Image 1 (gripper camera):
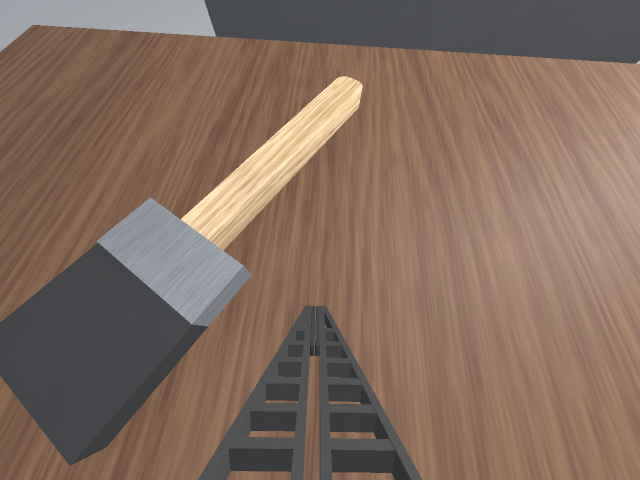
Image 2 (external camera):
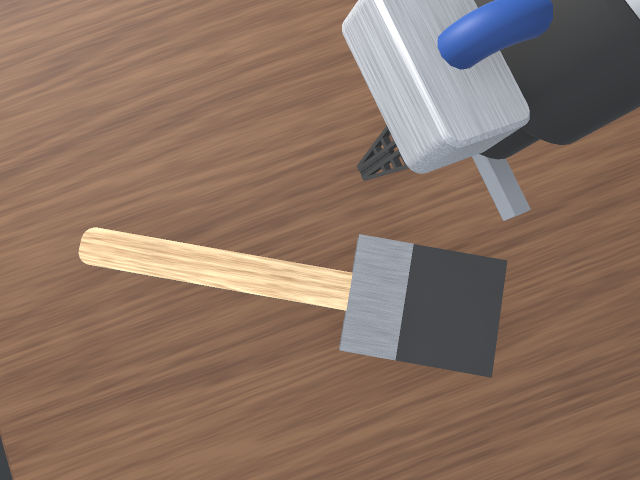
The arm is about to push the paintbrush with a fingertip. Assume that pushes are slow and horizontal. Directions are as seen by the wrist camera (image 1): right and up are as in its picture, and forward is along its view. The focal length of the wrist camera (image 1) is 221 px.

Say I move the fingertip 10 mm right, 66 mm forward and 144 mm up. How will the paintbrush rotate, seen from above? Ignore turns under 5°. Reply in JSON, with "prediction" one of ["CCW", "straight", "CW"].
{"prediction": "CCW"}
